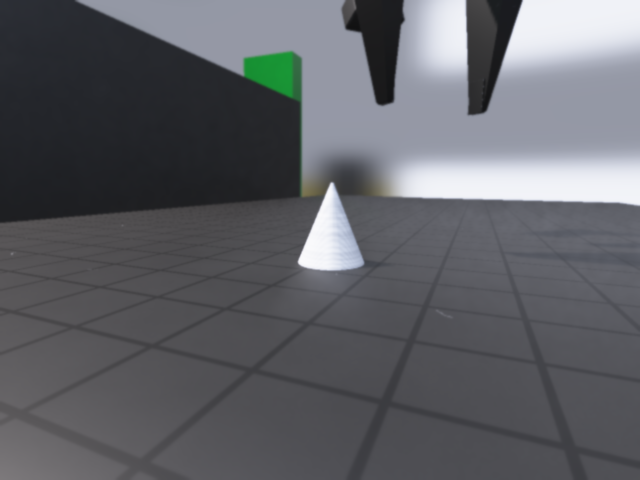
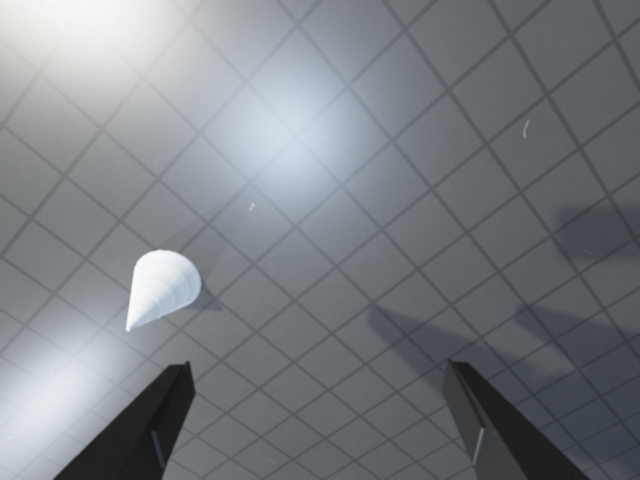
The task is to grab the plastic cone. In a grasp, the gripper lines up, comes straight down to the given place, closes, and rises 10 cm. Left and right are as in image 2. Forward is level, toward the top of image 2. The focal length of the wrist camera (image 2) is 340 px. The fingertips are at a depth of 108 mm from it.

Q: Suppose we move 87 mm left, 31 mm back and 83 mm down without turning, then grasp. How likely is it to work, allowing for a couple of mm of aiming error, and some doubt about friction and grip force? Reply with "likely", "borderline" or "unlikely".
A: borderline

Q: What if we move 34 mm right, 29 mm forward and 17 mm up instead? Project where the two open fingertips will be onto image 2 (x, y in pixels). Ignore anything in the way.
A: [294, 336] and [626, 334]

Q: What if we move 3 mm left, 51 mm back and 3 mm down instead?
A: [207, 473] and [415, 471]

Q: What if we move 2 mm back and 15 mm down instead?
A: [209, 349] and [430, 347]

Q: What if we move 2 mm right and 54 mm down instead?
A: [236, 289] and [408, 287]
